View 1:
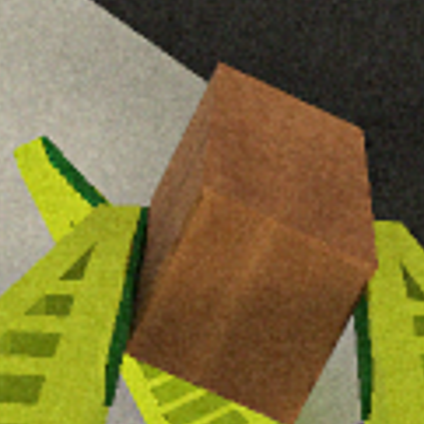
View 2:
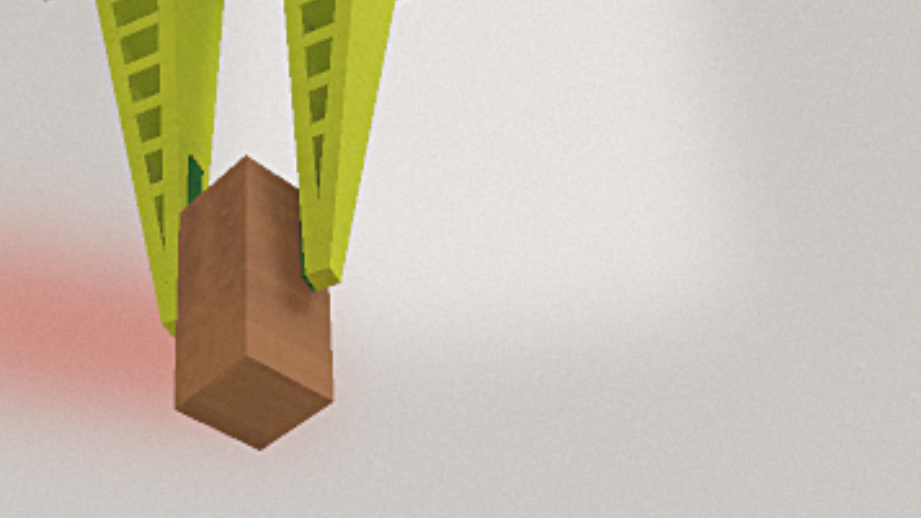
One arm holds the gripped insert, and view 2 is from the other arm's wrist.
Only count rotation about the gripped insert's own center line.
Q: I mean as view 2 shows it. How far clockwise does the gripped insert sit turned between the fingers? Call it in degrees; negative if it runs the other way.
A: -22
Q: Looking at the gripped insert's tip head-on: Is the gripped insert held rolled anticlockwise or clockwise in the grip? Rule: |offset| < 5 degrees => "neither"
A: anticlockwise
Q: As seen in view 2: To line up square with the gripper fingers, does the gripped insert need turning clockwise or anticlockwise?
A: clockwise
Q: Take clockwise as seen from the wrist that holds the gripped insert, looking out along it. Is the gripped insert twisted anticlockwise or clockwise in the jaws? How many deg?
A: clockwise, 22 degrees
